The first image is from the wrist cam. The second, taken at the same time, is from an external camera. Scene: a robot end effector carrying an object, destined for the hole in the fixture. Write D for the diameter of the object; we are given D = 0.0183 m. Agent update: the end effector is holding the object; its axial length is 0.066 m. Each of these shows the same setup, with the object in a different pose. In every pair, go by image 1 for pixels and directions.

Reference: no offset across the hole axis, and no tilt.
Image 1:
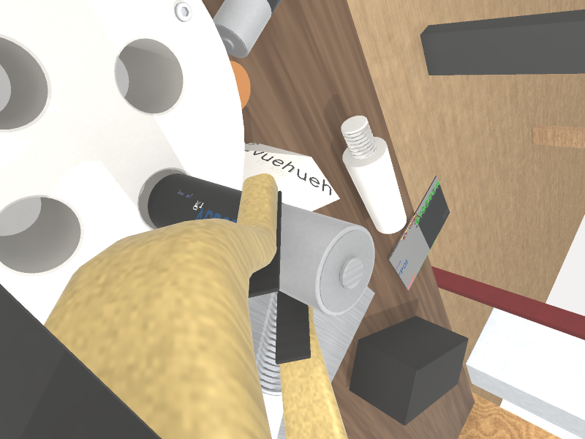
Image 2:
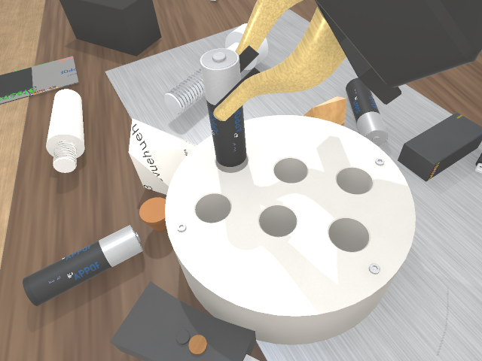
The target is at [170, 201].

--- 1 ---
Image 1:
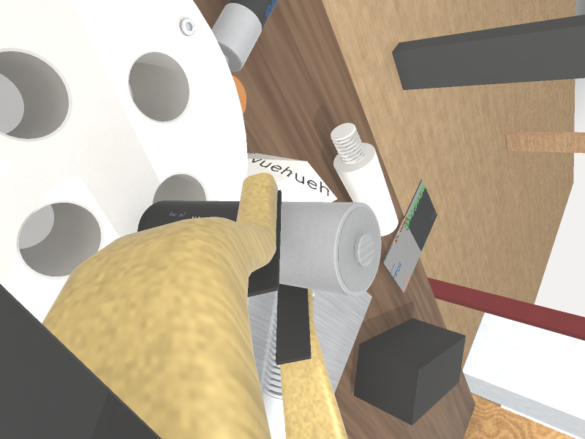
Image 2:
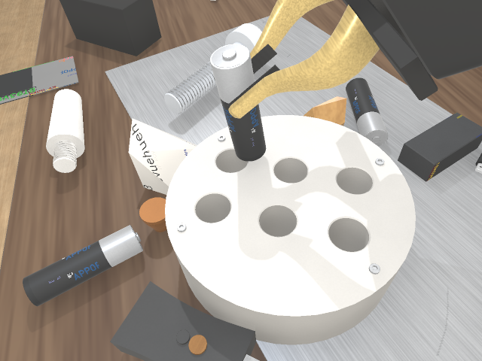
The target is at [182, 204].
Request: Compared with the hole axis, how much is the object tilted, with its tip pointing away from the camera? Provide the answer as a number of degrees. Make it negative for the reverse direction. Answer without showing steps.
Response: -1
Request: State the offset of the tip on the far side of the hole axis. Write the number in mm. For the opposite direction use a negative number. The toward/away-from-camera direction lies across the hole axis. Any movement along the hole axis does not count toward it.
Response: -7
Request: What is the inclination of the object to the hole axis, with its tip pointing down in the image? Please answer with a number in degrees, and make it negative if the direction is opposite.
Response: 7
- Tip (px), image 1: [165, 231]
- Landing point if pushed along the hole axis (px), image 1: [153, 227]
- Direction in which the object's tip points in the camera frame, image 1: [-0.78, -0.03, 0.62]

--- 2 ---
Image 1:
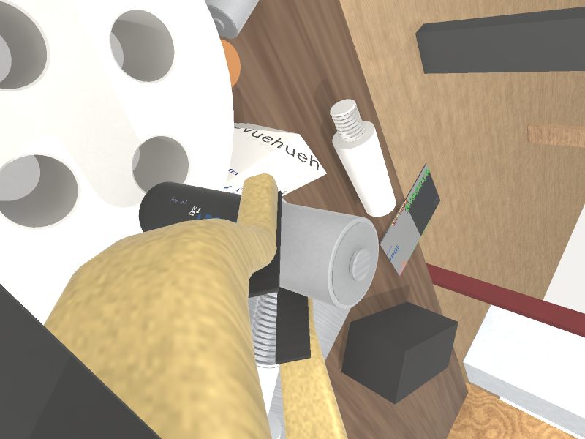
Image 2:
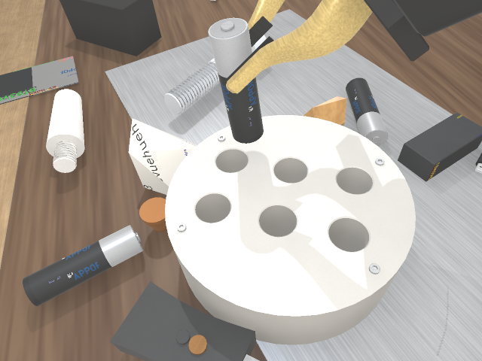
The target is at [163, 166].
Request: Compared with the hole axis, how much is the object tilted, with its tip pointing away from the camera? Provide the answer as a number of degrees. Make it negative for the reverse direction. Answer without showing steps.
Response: -3
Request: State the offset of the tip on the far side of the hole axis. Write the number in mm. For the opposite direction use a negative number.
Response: -2
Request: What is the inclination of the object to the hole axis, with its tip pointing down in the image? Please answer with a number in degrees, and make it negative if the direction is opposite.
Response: 4
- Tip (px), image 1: [166, 212]
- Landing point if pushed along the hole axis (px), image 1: [144, 202]
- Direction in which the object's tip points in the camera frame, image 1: [-0.76, -0.16, 0.63]

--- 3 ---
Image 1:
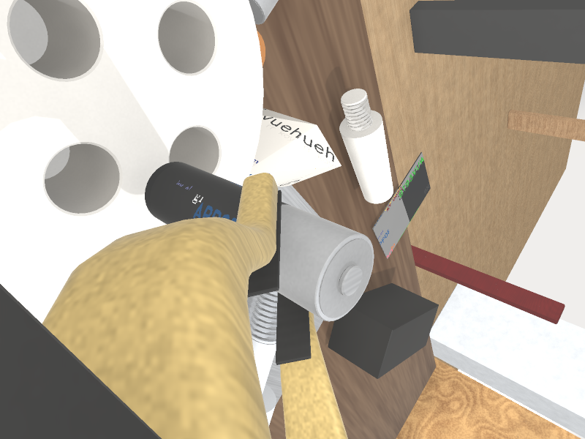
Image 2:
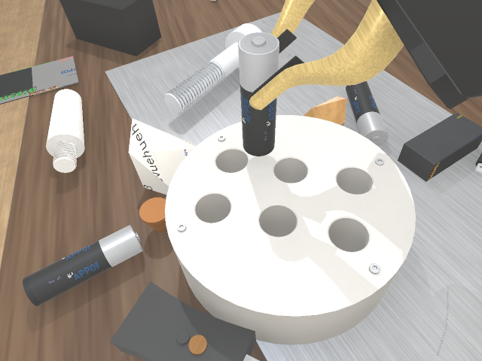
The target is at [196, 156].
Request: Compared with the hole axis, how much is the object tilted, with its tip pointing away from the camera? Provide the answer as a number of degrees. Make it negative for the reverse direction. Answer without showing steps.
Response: 2
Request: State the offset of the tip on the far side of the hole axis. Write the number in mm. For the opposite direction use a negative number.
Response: -10
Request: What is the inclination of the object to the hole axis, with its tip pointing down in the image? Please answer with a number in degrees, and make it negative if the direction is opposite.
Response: 0
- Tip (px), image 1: [173, 191]
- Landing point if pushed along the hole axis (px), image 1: [155, 182]
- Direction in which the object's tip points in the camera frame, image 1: [-0.71, -0.30, 0.64]

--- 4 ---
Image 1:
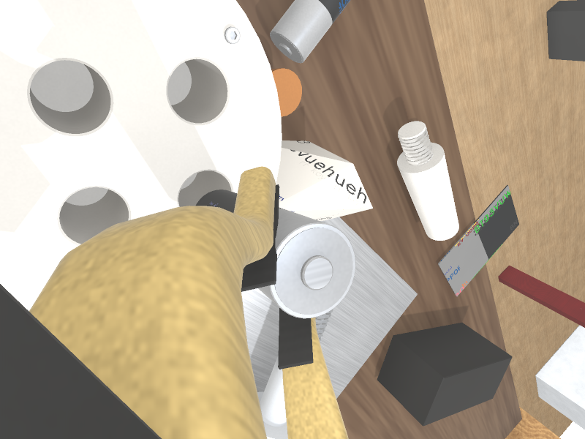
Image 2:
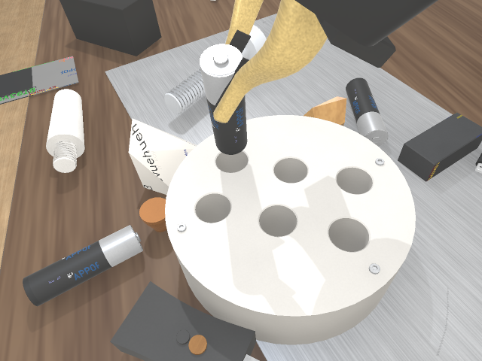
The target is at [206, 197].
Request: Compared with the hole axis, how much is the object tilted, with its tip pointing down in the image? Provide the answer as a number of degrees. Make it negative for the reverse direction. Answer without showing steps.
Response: 14
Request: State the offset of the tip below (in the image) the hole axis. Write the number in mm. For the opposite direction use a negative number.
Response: 2
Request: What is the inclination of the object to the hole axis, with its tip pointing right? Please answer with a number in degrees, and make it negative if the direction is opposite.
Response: 5
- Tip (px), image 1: [220, 217]
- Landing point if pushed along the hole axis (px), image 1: [205, 202]
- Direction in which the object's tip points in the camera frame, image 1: [-0.43, -0.16, 0.89]
